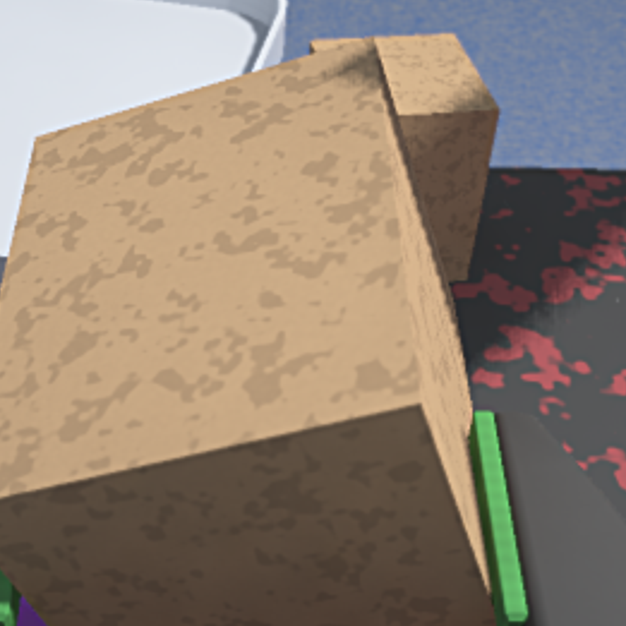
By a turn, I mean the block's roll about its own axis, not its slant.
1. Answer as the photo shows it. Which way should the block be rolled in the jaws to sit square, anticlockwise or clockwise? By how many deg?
19° clockwise
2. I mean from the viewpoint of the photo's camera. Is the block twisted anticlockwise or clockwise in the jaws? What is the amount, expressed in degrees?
19° anticlockwise
